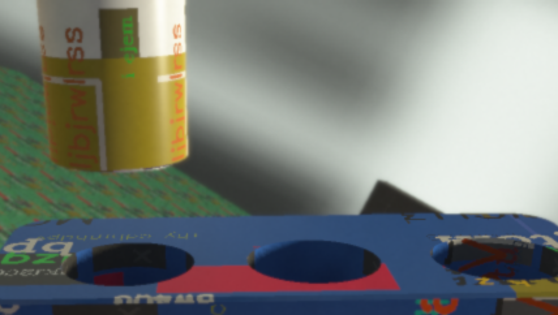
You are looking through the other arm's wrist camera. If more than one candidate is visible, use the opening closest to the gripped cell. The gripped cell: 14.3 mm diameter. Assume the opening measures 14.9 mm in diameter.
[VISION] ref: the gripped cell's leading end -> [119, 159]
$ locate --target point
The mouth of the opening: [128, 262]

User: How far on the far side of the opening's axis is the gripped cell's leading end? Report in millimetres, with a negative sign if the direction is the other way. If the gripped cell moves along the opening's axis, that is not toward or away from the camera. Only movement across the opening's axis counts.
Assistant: -1.0
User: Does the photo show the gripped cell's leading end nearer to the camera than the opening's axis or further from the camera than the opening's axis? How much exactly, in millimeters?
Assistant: 1.0 mm nearer
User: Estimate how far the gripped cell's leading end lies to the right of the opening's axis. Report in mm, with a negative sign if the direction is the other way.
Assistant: -0.3
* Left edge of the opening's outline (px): [60, 266]
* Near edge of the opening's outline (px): [129, 286]
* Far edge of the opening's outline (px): [126, 242]
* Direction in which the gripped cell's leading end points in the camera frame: [0.01, 0.92, 0.38]
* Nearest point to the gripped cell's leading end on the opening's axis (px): [122, 157]
